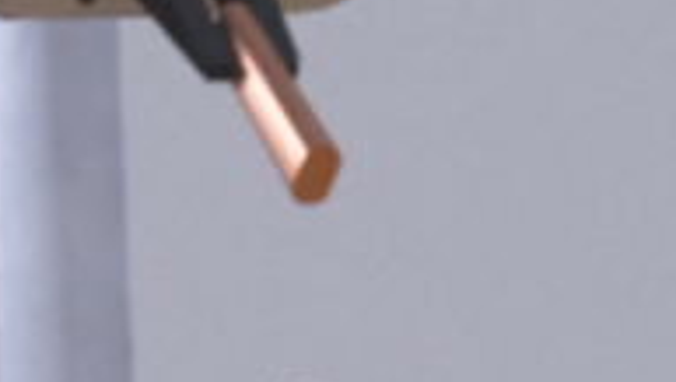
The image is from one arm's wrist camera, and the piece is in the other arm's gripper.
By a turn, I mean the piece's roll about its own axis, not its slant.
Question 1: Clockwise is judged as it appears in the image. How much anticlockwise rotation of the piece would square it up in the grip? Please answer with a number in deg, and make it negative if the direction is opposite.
16
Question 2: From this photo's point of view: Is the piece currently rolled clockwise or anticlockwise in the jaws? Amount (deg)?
16 degrees clockwise
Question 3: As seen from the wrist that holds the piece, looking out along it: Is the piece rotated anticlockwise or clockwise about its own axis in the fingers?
Anticlockwise
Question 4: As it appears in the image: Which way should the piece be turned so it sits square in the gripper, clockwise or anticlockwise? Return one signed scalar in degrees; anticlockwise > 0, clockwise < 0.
16
